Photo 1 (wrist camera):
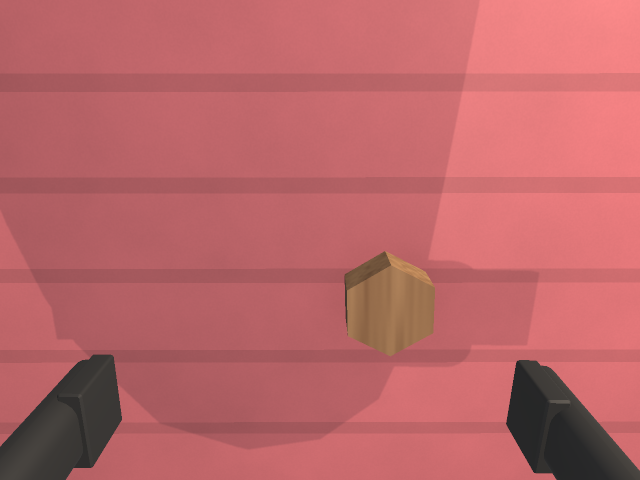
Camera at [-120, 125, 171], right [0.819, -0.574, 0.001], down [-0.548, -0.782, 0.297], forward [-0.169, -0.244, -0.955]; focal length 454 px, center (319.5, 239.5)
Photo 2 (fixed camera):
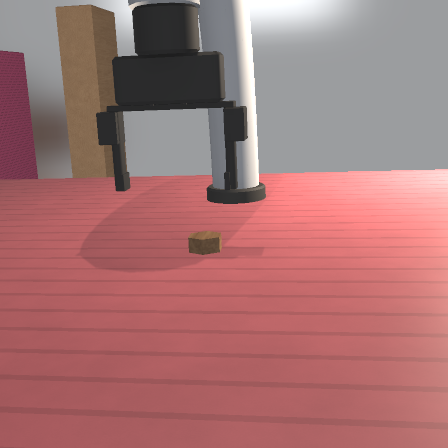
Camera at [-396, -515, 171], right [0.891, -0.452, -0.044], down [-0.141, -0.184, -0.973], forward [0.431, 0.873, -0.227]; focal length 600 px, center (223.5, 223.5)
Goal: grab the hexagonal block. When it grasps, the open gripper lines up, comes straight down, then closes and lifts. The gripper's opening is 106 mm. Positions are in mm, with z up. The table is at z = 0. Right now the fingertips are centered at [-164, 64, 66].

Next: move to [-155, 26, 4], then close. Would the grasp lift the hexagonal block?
No.

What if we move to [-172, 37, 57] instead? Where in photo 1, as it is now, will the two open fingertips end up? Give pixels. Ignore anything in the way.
[168, 444] and [514, 448]
